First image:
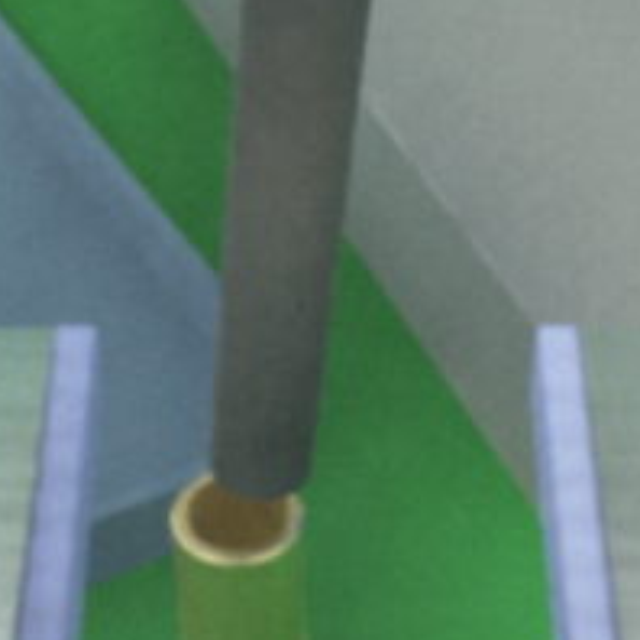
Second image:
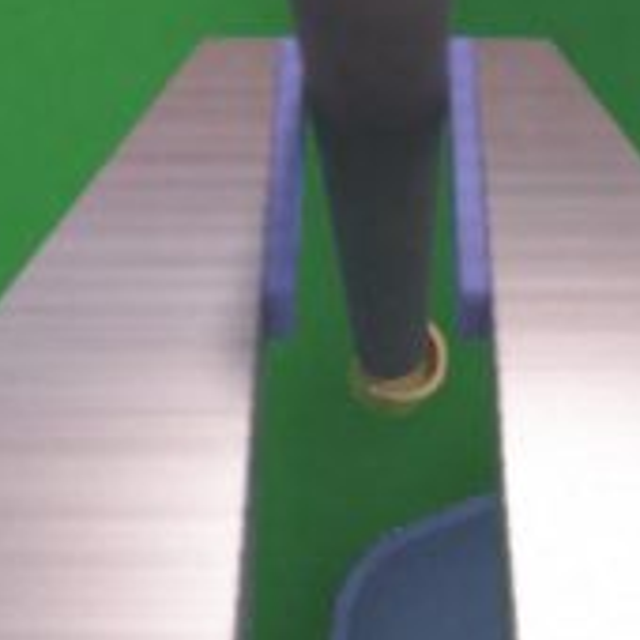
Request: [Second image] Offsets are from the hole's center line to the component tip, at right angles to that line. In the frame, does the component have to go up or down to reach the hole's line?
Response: It has to go down in the frame.
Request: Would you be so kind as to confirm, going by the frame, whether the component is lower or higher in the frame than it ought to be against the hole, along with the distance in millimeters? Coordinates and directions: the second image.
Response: Higher, 1.0 mm
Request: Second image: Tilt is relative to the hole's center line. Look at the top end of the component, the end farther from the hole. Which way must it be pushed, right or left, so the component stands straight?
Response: Right
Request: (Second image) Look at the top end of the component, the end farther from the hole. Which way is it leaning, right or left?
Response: Left
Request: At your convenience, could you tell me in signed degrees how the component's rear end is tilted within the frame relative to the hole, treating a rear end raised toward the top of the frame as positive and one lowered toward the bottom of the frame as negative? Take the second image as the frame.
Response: +3.8°
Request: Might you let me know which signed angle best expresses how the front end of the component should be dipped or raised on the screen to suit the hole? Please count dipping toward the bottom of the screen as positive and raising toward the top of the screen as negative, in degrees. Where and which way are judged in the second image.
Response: -3.8°
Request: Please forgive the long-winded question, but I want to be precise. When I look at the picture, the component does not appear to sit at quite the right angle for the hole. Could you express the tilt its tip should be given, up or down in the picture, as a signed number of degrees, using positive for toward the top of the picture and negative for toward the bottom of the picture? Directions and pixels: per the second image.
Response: +3.8°
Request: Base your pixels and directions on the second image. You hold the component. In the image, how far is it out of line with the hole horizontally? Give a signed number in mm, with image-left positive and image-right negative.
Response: +2.6 mm
